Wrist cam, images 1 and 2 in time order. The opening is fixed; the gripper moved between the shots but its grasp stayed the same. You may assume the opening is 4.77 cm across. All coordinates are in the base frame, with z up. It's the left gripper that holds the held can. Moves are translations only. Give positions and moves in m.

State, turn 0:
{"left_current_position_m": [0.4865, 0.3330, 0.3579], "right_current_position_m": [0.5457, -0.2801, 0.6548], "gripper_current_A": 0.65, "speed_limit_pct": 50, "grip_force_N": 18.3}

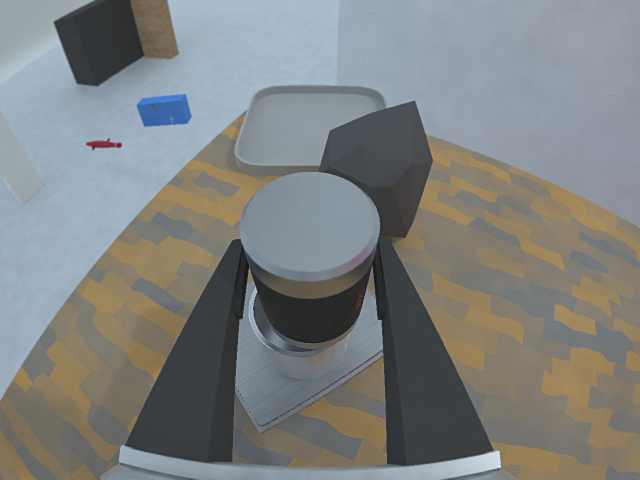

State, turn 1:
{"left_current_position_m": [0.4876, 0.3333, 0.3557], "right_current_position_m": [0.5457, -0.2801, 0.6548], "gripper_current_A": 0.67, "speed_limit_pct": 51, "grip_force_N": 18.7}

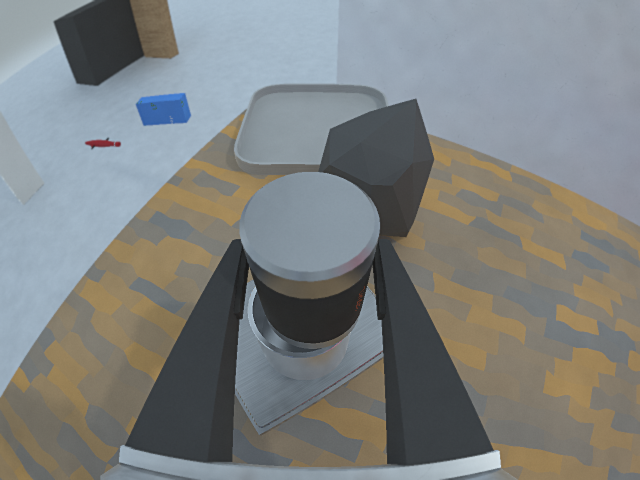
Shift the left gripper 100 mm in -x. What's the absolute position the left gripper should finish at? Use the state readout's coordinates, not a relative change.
[0.3876, 0.3333, 0.3557]
